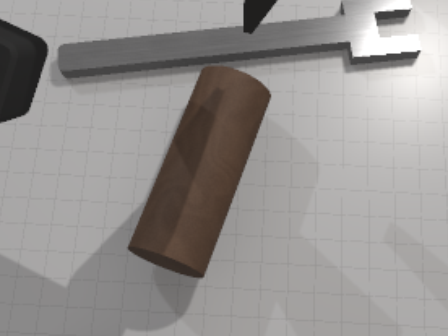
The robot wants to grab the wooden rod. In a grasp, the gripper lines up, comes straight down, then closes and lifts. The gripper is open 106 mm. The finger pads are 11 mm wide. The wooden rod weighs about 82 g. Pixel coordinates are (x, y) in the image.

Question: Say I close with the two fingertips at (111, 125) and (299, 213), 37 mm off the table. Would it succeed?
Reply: No.
